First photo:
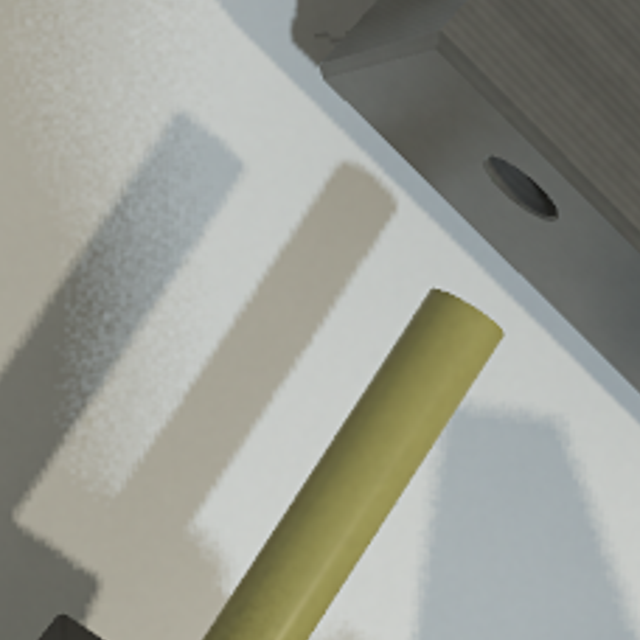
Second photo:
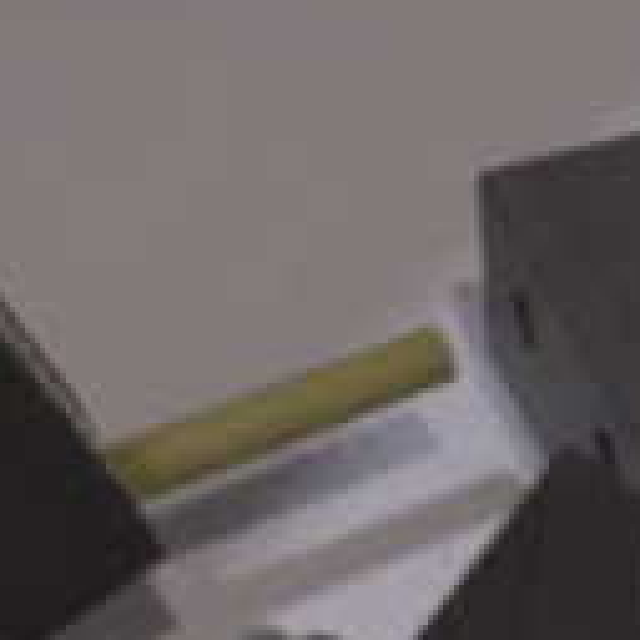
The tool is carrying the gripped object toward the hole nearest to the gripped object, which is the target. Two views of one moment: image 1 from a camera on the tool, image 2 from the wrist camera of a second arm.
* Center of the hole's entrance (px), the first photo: (520,188)
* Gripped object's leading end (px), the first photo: (467,312)
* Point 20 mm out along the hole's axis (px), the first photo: (322,412)
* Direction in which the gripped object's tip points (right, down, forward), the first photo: [0.56, -0.82, 0.11]
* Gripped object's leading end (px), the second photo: (442,352)
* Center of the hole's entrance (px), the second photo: (524,321)
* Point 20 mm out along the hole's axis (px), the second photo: (316,378)
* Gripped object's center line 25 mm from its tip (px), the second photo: (182,453)
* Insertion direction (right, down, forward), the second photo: [0.93, -0.23, 0.29]
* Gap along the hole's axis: 0.009 m
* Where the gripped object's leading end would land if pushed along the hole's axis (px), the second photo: (533,328)
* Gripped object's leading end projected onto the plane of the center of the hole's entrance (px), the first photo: (553,214)
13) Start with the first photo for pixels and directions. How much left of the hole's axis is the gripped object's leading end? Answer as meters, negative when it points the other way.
-0.003
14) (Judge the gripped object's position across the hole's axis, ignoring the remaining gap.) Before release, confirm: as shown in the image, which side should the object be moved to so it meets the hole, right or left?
Left
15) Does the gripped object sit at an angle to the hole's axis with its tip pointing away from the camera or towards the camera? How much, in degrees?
Towards, 2°
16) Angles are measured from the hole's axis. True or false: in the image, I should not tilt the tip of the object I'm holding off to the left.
True
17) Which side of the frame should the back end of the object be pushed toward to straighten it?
Left
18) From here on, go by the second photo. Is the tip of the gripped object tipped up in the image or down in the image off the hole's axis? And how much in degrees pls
Up, 6°
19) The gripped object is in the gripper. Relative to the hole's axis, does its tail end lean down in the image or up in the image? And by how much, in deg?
Down, 6°
